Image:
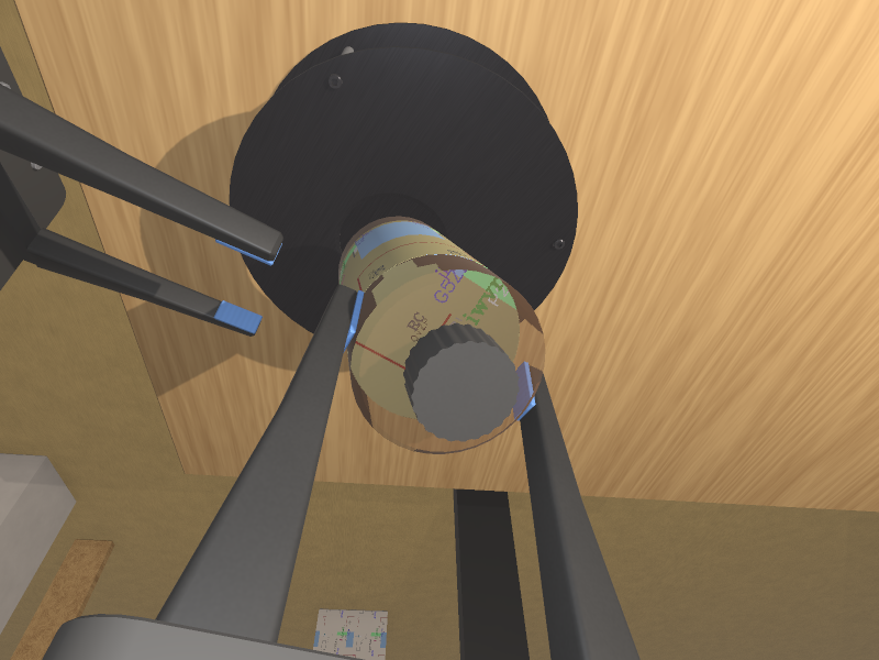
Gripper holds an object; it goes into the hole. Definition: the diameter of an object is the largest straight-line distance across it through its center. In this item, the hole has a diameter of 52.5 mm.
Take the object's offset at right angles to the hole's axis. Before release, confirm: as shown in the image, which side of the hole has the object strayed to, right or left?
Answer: Right
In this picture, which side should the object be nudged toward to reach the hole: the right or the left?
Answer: It should be nudged toward the left.
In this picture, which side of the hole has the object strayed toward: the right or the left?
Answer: It has strayed toward the right.
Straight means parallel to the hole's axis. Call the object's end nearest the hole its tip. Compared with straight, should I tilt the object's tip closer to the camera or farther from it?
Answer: Closer to the camera.
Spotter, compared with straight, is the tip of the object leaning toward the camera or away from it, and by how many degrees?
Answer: Away from the camera, 22.4°
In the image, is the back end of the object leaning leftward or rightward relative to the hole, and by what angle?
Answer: Rightward, 8.6°
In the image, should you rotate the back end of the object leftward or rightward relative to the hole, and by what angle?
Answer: Leftward, 8.6°
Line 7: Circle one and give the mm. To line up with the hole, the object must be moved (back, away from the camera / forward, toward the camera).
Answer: Back, away from the camera, 10 mm
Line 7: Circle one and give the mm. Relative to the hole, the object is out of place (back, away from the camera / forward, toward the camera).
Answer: Forward, toward the camera, 10 mm
